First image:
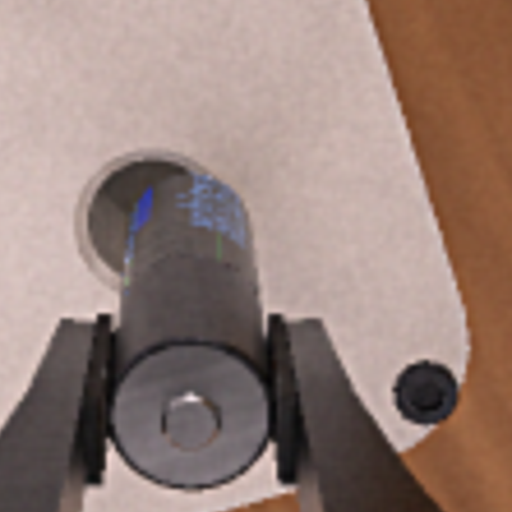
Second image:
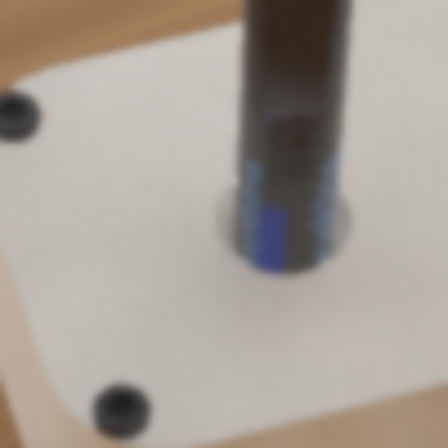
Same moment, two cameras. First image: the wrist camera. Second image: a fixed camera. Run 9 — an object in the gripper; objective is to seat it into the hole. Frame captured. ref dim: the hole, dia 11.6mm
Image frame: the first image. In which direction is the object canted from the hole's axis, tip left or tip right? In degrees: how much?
0°
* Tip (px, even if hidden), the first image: (190,231)
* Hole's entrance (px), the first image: (153,226)
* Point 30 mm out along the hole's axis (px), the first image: (143,336)
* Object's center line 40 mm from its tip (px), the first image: (190,394)
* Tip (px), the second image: (283,235)
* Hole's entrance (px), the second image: (283,219)
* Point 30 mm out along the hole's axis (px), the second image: (294,35)
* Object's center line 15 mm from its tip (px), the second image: (289,146)
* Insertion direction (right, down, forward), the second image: [-0.03, 0.61, 0.79]
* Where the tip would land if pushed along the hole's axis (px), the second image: (283,245)
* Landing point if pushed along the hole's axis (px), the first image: (190,226)
